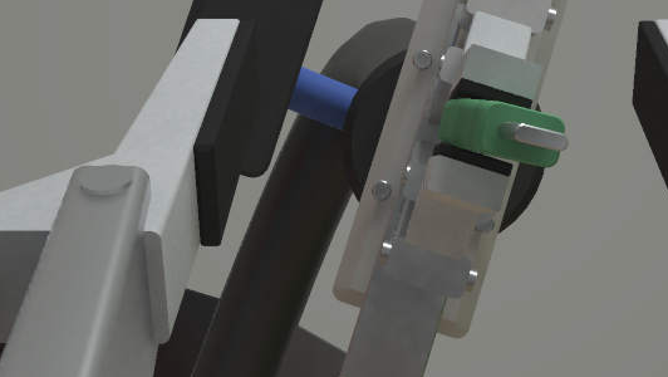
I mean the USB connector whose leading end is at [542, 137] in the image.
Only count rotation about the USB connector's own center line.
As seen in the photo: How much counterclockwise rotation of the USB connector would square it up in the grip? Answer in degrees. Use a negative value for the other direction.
-4
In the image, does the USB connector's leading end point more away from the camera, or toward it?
toward
